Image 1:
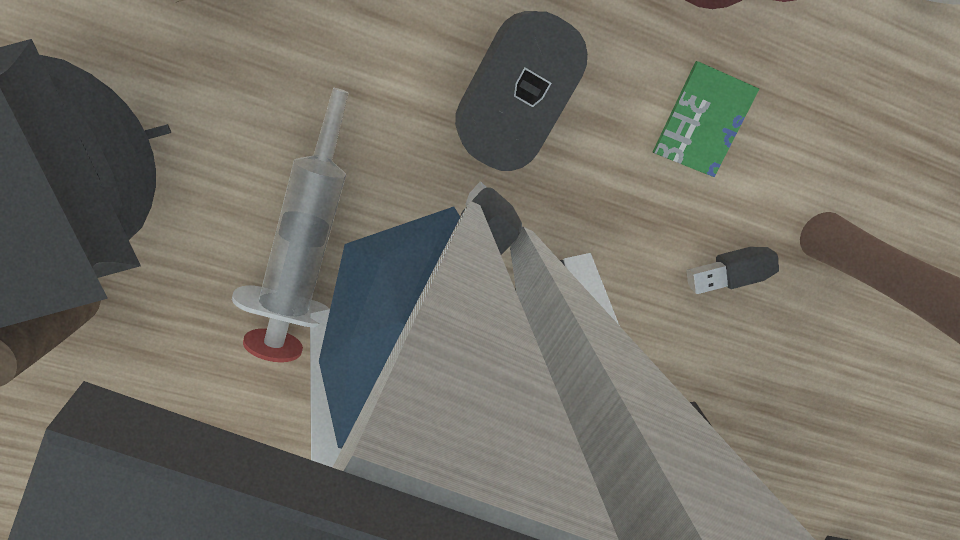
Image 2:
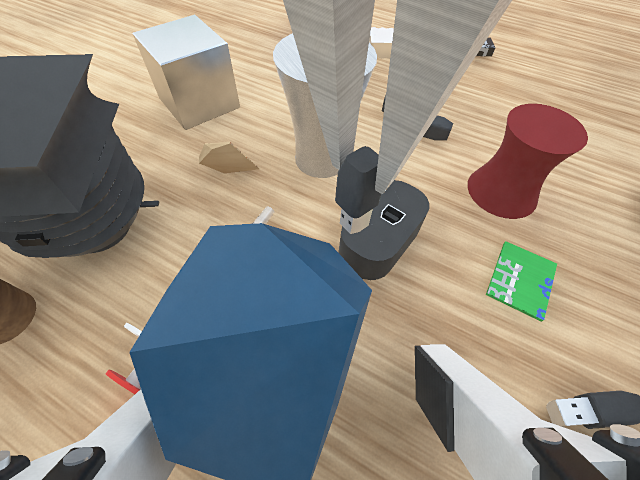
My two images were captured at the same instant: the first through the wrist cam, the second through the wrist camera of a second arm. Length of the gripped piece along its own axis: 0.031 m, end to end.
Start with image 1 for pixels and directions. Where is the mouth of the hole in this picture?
(530, 88)
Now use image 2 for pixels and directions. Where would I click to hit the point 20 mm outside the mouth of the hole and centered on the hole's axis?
(401, 184)
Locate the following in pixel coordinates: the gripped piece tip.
(352, 223)
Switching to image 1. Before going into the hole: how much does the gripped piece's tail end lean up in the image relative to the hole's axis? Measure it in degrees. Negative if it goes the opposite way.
-1
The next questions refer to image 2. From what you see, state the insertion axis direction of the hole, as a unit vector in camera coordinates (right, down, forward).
[-0.02, 0.55, 0.83]
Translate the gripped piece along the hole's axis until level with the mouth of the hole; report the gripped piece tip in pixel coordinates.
(346, 260)
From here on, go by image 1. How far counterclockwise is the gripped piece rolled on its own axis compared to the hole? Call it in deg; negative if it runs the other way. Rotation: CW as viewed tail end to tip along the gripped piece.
-13
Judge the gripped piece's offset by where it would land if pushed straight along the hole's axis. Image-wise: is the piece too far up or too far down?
Too far down
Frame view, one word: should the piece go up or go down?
up
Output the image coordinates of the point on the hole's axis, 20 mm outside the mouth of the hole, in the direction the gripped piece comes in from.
(543, 96)
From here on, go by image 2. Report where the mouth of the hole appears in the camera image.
(392, 215)
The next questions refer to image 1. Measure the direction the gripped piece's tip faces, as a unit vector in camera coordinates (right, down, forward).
[-0.11, -0.37, 0.92]
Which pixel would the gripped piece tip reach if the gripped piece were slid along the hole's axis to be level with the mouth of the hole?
(472, 178)
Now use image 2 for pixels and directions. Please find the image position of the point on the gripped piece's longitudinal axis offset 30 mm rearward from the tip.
(364, 160)
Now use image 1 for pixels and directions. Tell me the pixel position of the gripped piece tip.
(481, 200)
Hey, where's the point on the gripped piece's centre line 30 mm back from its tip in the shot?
(496, 235)
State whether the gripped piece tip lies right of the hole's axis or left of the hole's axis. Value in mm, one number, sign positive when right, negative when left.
-17.4
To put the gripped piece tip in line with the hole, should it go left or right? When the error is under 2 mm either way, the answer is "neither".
right
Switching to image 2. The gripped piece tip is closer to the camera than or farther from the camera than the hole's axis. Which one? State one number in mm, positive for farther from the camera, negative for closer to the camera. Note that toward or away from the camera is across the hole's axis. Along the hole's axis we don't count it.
-28.7
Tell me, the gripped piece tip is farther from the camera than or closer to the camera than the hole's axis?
closer
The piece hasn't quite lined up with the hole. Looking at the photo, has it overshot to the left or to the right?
It has overshot to the left.
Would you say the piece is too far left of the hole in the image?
Yes
